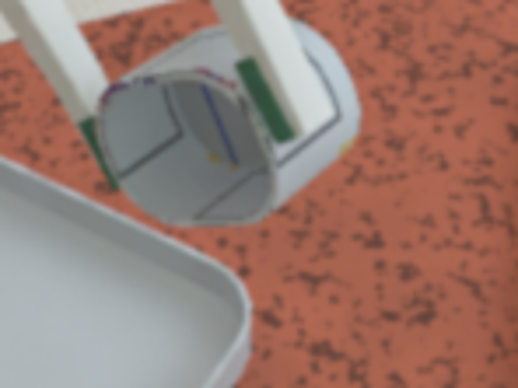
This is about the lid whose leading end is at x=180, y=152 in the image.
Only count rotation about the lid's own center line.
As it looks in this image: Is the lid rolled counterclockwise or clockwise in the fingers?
clockwise
